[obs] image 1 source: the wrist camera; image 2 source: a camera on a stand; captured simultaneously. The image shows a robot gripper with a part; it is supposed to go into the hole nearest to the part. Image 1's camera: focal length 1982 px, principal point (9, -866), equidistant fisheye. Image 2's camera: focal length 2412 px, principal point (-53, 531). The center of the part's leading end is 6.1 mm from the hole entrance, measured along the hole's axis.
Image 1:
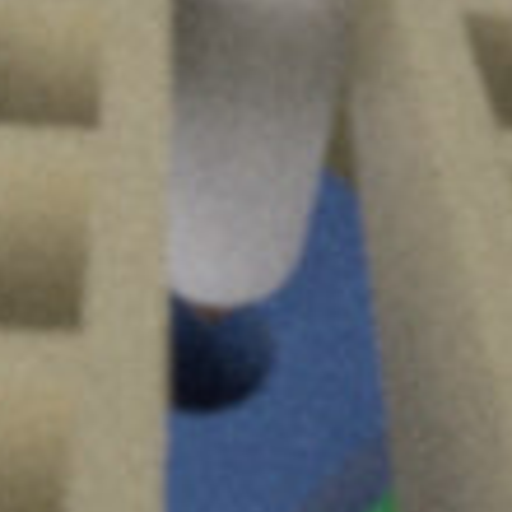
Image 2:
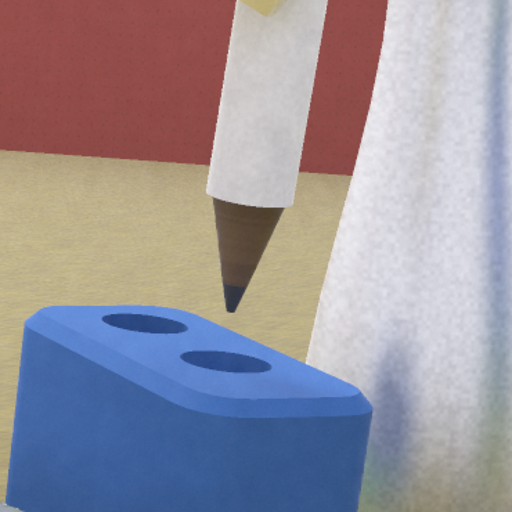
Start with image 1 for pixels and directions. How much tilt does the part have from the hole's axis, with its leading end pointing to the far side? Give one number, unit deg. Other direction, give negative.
-2.2

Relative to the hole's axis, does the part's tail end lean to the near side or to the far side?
Far side

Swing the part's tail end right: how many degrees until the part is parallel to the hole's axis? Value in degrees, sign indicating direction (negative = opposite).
-0.9

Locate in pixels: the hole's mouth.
(200, 348)

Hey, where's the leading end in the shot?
(208, 320)

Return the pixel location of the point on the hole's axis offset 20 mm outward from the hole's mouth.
(214, 240)

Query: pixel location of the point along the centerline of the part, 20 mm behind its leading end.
(230, 193)

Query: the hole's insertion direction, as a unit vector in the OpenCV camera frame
[0.03, 0.83, 0.55]

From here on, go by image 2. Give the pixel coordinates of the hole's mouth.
(225, 361)

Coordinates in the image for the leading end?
(230, 311)

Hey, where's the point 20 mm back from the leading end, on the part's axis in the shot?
(258, 145)

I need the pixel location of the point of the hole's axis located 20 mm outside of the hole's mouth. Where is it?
(247, 196)

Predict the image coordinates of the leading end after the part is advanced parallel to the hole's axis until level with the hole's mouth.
(223, 361)

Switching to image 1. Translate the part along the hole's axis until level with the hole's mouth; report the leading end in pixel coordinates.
(204, 350)
